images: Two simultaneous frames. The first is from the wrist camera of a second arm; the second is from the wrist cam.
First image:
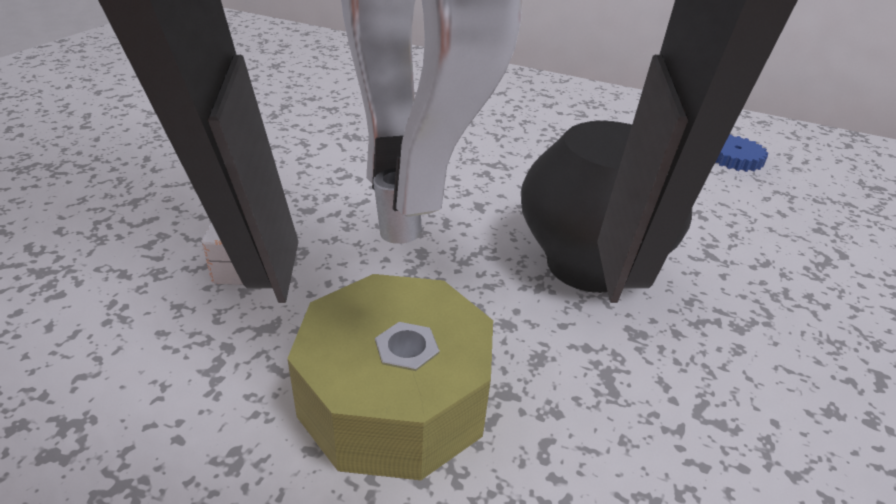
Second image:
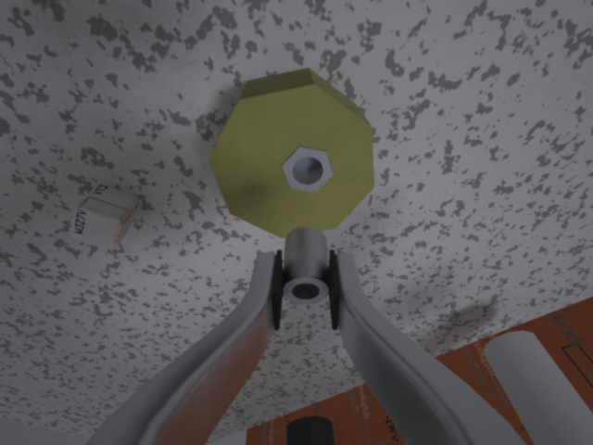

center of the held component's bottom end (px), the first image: (401, 231)
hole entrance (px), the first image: (407, 343)
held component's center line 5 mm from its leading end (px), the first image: (399, 220)
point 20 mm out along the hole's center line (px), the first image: (407, 308)
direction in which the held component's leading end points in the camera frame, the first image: [0.04, 0.81, 0.59]
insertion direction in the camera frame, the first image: [-0.05, 0.80, 0.60]
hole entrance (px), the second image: (307, 171)
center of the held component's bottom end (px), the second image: (305, 241)
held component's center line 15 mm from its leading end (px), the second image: (305, 273)
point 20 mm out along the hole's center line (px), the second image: (310, 191)
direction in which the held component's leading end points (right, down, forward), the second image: [0.00, -0.67, 0.75]
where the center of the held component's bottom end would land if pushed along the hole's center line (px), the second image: (299, 172)
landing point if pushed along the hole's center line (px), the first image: (400, 337)

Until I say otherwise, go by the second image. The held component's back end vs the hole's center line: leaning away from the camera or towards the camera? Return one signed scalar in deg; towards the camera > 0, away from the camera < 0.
-4

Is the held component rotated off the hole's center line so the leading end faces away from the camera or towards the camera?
towards

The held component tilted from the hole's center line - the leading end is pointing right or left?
right

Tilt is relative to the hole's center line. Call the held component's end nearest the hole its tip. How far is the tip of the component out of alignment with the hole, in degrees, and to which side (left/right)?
4 degrees, right

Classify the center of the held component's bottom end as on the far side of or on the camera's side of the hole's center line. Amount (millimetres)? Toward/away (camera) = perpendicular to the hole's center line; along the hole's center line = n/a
0 mm

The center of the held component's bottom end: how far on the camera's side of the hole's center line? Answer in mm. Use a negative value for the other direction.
0

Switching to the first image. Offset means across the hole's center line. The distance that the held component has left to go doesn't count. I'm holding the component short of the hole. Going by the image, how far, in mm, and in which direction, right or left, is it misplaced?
3 mm, left

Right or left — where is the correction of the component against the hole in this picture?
Right

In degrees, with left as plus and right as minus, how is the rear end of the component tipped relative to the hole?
+5°

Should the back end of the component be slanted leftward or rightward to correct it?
It should be slanted rightward.
